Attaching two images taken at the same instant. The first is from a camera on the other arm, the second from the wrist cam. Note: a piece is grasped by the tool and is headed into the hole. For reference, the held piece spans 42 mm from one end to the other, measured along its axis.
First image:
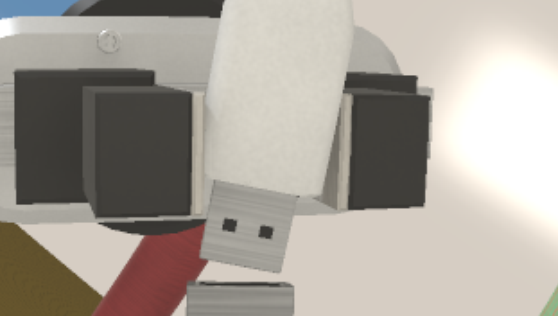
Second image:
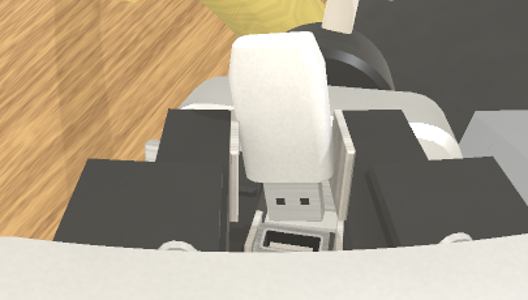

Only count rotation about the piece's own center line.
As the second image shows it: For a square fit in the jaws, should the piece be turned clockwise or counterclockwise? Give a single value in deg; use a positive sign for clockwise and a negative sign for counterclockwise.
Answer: -15
